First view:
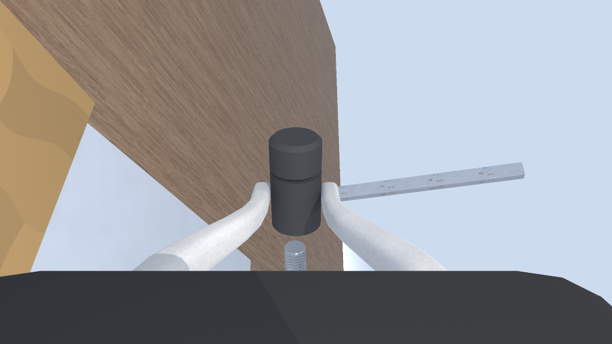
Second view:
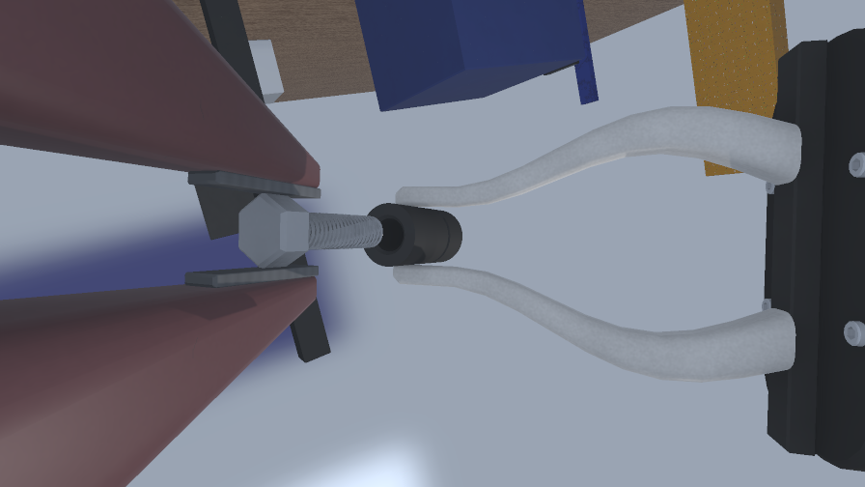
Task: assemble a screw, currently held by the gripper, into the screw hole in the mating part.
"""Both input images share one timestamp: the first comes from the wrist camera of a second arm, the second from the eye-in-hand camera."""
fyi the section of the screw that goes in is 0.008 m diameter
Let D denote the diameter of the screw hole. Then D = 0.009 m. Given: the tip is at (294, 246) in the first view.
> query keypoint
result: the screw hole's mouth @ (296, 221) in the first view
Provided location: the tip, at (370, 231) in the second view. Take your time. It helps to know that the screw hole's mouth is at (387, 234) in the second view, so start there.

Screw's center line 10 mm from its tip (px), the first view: (295, 267)
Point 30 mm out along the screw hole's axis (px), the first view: (297, 285)
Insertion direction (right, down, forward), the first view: [0.00, -0.87, -0.49]
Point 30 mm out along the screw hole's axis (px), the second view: (310, 232)
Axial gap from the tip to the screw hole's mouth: 10 mm
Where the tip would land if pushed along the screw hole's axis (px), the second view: (392, 232)
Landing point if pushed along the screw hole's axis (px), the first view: (294, 223)
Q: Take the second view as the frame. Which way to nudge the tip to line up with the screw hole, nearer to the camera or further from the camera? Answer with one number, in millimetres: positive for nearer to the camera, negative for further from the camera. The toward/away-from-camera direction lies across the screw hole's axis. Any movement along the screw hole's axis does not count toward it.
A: -1
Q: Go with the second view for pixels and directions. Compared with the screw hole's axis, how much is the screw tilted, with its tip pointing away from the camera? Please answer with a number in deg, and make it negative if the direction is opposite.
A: -2
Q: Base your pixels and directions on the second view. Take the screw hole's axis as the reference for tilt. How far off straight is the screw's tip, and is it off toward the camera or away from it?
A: 2°, toward the camera
